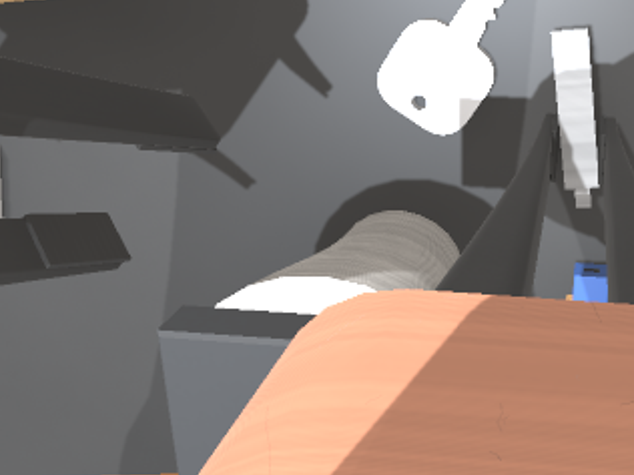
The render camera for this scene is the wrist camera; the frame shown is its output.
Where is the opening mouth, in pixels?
[591, 270]
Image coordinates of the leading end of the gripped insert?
[583, 206]
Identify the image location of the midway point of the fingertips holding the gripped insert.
[578, 137]
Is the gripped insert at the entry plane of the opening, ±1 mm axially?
No
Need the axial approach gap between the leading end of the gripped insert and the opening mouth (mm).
18.8 mm
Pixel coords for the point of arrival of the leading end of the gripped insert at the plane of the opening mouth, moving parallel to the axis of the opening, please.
[579, 269]
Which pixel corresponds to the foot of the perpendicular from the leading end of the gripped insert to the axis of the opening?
[596, 206]
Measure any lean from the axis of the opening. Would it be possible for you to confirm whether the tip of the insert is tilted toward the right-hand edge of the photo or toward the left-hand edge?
It is tilted toward the right-hand edge.
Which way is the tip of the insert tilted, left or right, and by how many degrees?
Right, 7 degrees
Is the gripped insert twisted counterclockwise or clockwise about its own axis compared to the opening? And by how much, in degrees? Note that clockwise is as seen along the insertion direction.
Hard to tell from this view: probably between 23° clockwise and 39° counterclockwise. I'd look again from closer, or from another side.
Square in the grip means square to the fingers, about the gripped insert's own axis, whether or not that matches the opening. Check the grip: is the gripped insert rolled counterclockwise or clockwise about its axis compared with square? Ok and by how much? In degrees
Unclear from this view: probably between 50° clockwise and 13° counterclockwise. I'd look again from closer, or from another side.
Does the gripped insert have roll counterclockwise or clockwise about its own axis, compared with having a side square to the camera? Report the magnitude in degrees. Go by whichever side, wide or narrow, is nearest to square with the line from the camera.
Hard to tell from this view: probably between 50° clockwise and 13° counterclockwise. I'd look again from closer, or from another side.
